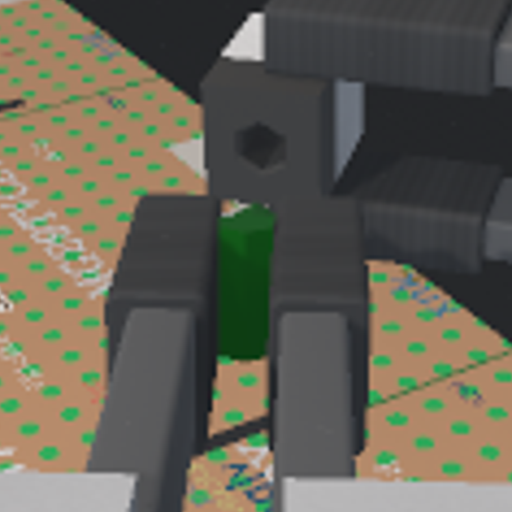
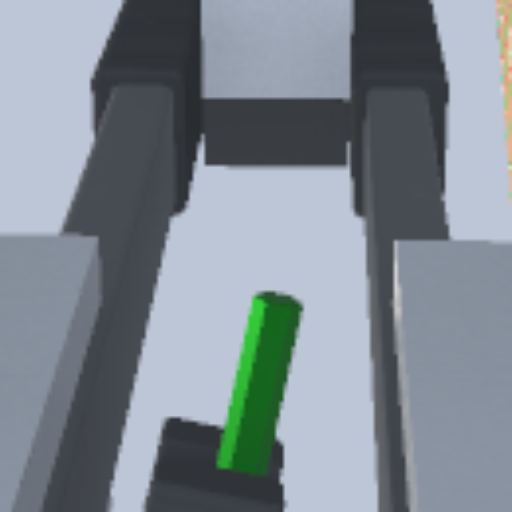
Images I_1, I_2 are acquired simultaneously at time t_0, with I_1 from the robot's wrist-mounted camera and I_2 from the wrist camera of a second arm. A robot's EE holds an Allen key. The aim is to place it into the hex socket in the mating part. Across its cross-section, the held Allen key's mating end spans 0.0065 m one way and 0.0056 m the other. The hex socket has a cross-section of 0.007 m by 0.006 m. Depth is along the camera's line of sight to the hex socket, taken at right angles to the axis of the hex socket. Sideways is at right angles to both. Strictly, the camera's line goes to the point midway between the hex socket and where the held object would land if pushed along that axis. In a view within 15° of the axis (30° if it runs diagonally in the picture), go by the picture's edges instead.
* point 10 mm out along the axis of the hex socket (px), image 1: (239, 184)
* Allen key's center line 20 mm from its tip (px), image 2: (246, 448)
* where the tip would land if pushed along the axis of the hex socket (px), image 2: (279, 156)
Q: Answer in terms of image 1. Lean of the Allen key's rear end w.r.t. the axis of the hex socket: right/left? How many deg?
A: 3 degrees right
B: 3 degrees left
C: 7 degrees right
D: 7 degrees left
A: C
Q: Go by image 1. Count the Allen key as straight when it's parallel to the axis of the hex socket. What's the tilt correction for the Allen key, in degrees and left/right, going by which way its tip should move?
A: 7° right
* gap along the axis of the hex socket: 19.3 mm
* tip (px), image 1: (255, 225)
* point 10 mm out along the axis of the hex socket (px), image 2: (278, 213)
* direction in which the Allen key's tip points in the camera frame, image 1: [0.02, -0.40, 0.92]
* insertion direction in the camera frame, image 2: [0.00, -0.94, -0.34]
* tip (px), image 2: (279, 297)
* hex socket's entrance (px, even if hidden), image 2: (278, 140)
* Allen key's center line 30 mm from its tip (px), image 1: (246, 315)
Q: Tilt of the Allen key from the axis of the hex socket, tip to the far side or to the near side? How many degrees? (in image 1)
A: far side, 18 degrees
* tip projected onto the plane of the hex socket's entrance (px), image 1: (296, 154)
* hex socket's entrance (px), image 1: (261, 149)
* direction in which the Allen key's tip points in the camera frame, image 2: [0.21, -0.97, -0.09]
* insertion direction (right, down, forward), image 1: [0.28, -0.56, 0.78]
